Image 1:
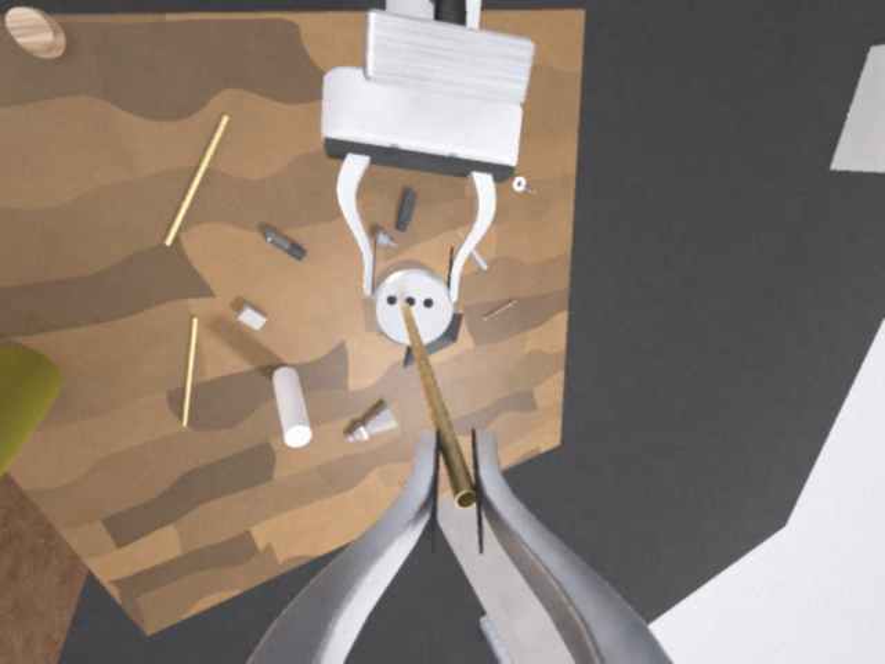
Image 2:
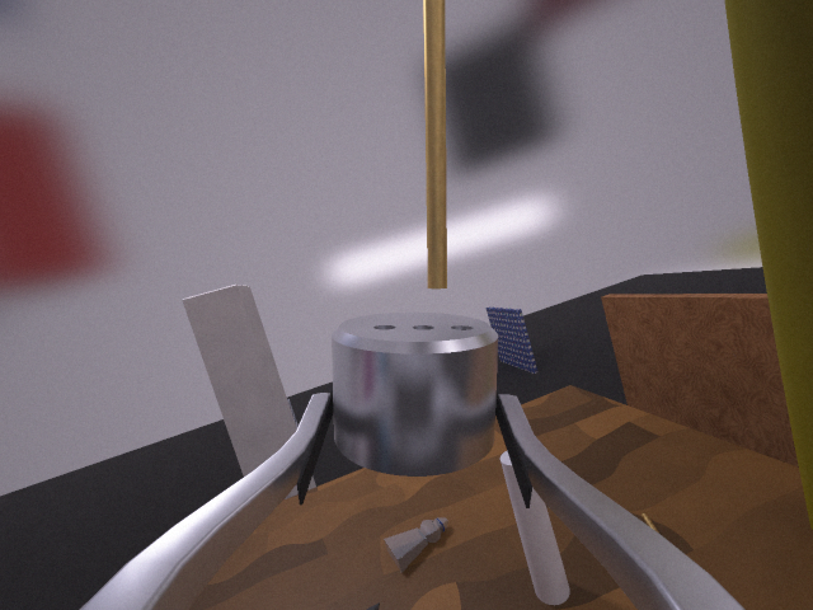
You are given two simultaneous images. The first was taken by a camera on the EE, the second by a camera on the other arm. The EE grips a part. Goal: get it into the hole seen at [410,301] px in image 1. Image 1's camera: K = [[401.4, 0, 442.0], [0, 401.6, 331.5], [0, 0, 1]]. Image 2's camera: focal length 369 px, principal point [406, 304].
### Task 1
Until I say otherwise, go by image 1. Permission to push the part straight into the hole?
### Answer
No. Shift the part 3.6 mm right and 1.1 mm to the far side. Then slide it straight in.
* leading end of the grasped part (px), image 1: [405, 307]
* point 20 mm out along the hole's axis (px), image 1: [413, 312]
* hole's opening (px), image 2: [423, 327]
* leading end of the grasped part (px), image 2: [437, 288]
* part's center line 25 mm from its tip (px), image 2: [436, 193]
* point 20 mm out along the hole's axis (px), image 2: [423, 254]
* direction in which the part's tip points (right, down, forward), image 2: [0.02, 0.99, 0.13]
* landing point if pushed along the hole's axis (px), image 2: [436, 327]
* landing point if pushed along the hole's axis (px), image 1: [403, 301]
